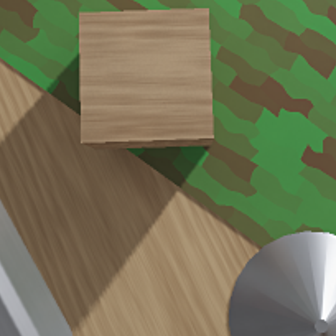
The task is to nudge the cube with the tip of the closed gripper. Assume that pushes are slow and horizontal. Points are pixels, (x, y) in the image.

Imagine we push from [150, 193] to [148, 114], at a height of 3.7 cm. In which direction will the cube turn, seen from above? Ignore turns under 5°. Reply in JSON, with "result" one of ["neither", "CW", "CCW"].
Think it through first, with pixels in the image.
In the image, it goes mostly up.
The center of mass is at [148, 83].
The push's line passes through the center of mass.
Pushing up, through the center of mass, slides it with almost no turn.
Answer: {"result": "neither"}
